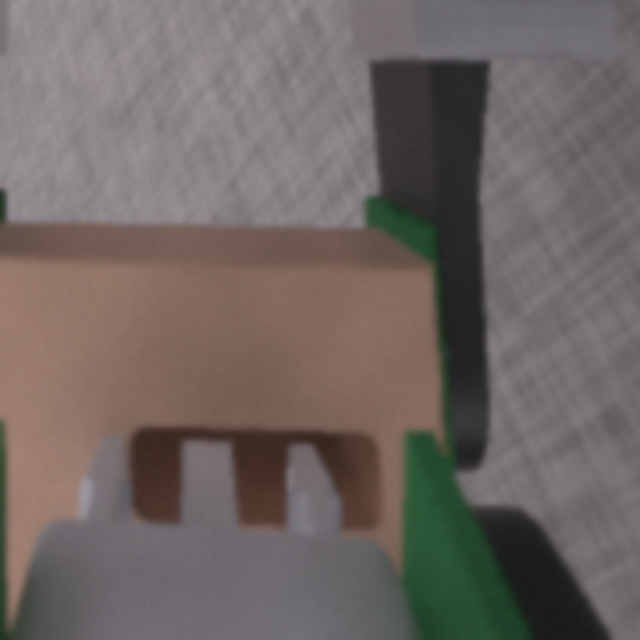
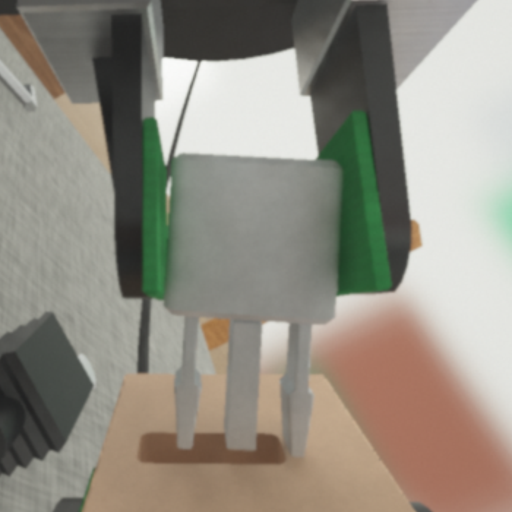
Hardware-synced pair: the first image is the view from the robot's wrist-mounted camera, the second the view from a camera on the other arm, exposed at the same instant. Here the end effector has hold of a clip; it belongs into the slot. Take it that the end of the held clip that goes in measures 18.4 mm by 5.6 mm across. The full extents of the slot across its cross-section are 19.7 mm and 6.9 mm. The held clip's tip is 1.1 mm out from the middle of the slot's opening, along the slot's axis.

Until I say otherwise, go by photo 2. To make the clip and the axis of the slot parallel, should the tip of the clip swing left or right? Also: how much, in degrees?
4 deg right

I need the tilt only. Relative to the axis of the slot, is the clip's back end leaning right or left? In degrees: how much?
4 deg right

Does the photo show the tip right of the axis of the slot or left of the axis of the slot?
Right

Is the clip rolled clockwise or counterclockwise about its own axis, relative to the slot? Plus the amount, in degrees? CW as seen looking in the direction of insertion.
0 deg

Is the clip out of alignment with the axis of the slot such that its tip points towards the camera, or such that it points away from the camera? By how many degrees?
2 deg towards

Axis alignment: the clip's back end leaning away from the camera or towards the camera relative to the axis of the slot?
Away
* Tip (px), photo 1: (207, 478)
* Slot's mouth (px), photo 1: (255, 477)
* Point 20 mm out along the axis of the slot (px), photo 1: (296, 603)
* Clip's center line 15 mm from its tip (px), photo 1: (211, 576)
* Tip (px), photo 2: (238, 440)
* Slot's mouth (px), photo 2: (210, 447)
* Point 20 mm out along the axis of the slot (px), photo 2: (209, 302)
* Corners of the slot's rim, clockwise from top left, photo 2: (141, 432), (277, 433), (288, 464), (135, 463)
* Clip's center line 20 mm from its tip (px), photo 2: (247, 294)
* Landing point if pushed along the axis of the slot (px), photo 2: (238, 448)
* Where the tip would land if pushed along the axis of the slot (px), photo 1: (206, 473)

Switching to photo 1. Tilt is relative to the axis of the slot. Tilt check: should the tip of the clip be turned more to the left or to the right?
left

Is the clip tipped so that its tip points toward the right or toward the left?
Its tip points toward the right.

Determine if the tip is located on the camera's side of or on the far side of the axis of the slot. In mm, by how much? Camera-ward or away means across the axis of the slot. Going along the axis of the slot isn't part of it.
1.2 mm to the camera's side

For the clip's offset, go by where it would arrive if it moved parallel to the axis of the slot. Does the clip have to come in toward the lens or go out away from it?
out
